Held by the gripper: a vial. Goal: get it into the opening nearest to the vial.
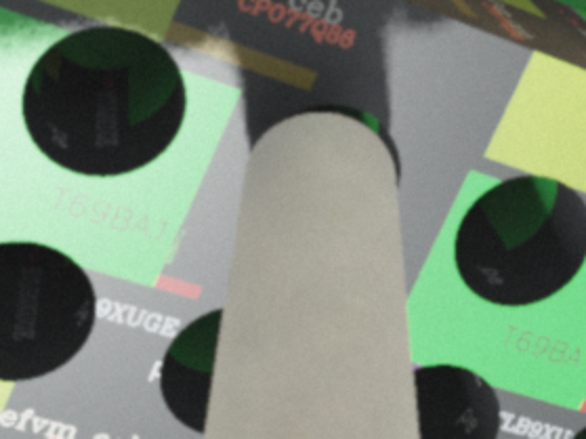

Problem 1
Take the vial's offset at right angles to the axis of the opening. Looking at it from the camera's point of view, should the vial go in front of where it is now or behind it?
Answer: behind
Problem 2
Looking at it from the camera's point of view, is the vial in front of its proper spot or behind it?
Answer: front
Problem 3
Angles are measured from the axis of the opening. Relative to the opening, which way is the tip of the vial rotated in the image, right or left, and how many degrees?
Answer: Right, 10.0 degrees
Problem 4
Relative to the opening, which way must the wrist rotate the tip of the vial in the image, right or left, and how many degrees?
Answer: Left, 10.0 degrees
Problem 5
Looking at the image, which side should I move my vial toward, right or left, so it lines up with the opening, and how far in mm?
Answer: Right, 0.7 mm
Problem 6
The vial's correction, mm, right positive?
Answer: 0.7 mm
